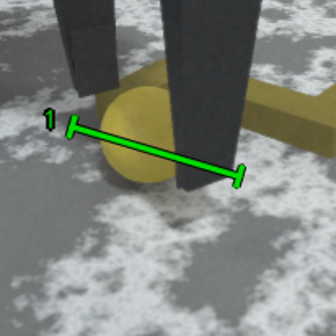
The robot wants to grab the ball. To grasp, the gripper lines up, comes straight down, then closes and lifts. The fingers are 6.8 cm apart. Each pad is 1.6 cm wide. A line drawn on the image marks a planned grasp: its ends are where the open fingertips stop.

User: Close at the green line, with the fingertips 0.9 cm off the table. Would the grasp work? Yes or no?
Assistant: Yes
